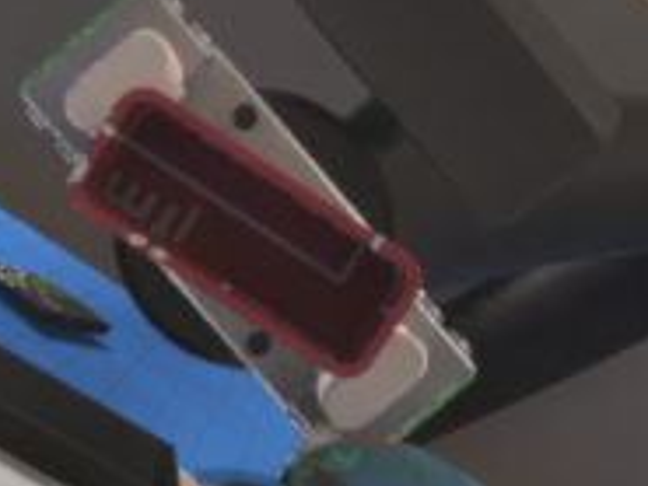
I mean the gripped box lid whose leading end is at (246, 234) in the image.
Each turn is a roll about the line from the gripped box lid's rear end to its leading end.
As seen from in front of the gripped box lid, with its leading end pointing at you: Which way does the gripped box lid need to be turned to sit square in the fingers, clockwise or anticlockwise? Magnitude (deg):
16 deg clockwise
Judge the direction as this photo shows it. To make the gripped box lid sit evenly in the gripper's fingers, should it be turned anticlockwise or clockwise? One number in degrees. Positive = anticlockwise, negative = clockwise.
-16
